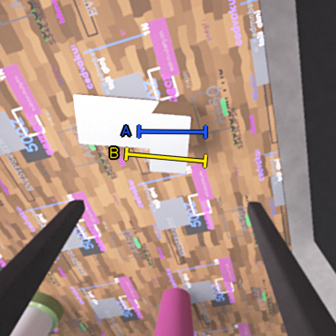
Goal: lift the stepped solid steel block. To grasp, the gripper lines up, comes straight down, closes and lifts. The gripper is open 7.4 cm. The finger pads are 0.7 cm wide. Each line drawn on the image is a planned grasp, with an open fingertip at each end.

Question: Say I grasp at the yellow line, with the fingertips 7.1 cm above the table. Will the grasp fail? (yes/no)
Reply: yes
